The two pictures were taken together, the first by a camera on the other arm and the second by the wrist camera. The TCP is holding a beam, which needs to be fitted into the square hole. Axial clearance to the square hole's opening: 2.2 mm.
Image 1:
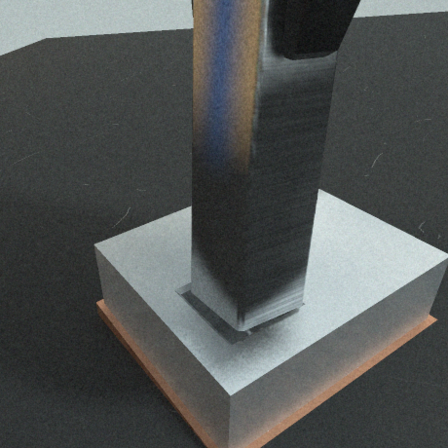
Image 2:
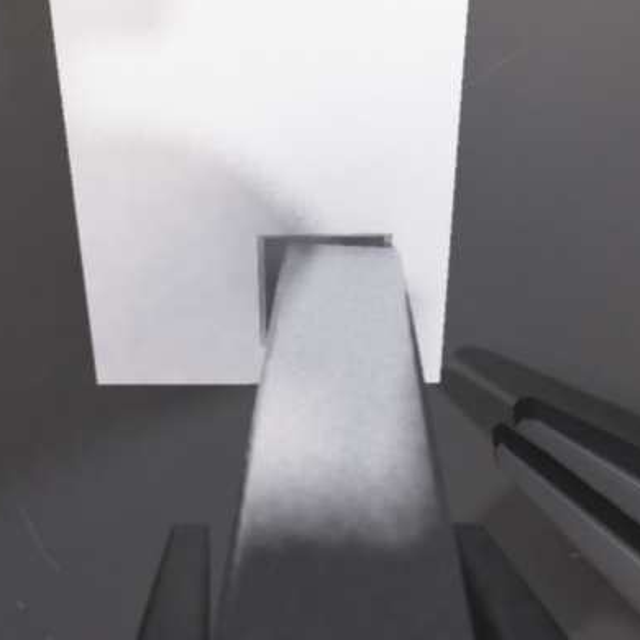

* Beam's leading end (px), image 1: [245, 296]
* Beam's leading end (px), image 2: [340, 299]

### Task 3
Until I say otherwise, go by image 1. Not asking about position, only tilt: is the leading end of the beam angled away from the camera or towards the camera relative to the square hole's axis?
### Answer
Towards
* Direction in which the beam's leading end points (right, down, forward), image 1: [0.01, 0.89, 0.45]
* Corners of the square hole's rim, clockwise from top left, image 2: [263, 241], [385, 239], [381, 340], [266, 341]
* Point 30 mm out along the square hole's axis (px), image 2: [341, 407]
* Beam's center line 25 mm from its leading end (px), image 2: [340, 377]
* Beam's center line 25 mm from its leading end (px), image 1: [252, 202]
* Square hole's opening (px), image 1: [238, 297]

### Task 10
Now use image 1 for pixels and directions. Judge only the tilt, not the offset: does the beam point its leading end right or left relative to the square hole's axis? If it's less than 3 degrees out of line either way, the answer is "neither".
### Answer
neither

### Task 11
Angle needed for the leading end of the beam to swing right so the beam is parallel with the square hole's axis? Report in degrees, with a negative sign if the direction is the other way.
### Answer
+1

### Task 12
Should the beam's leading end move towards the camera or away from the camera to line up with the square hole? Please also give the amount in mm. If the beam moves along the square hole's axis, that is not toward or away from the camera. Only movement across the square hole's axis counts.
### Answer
2 mm away

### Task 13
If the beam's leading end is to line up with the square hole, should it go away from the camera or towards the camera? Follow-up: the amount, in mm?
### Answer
2 mm away
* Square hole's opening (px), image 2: [324, 292]
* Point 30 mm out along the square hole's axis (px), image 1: [243, 193]
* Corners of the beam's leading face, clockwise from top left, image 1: [188, 289], [249, 267], [305, 304], [239, 333]
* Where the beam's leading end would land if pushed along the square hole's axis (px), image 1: [244, 303]
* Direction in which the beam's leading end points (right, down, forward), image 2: [0.16, -0.26, 0.95]
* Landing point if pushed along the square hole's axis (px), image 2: [339, 292]

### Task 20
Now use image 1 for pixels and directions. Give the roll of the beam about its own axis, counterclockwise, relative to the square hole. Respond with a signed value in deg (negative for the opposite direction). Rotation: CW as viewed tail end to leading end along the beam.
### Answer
-1

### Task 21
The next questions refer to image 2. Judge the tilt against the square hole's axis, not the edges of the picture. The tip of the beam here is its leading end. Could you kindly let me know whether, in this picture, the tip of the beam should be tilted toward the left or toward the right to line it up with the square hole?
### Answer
The tip should be tilted toward the left.

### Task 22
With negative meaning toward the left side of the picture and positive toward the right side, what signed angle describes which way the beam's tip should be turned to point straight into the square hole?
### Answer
-5°
